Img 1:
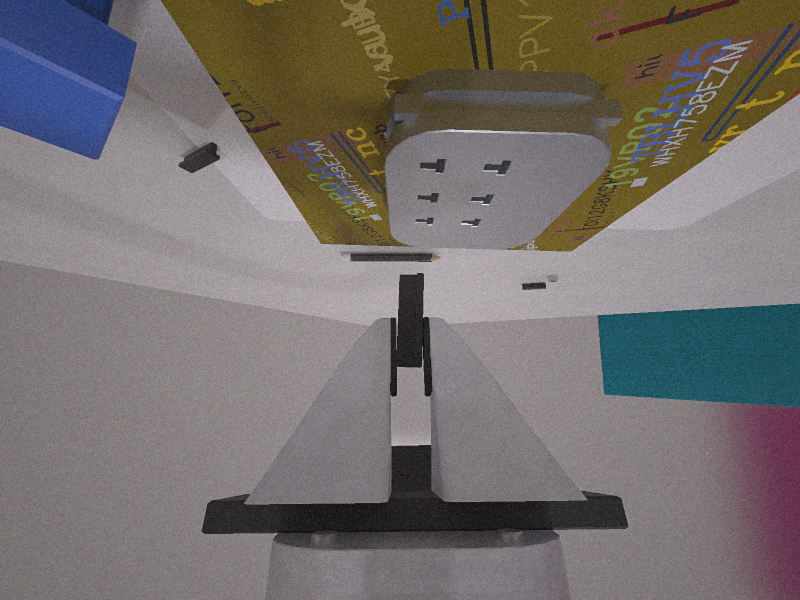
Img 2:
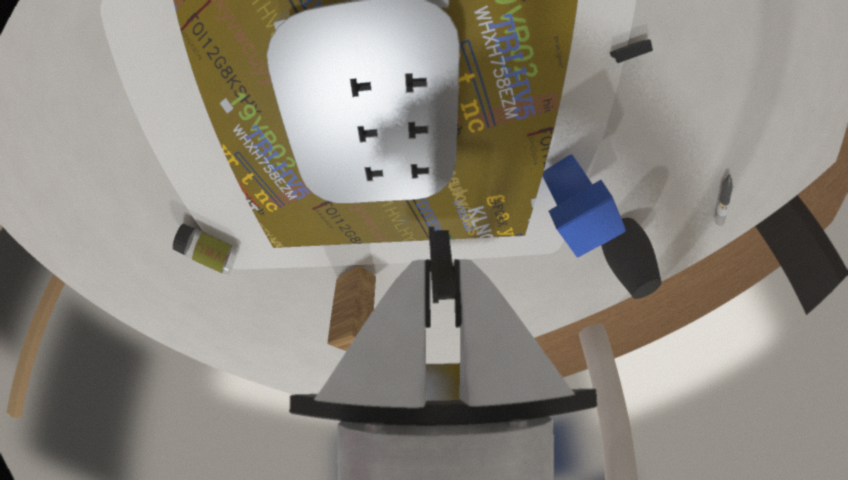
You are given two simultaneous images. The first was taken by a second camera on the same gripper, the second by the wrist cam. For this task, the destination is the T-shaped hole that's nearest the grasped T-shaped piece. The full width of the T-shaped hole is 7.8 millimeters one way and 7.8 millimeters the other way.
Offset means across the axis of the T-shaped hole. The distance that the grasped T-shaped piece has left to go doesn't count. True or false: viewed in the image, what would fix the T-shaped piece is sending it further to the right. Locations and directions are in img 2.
False
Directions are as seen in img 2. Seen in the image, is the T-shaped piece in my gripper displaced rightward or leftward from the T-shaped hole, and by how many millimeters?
Rightward, 5.9 mm
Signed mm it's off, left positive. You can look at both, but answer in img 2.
-5.9 mm
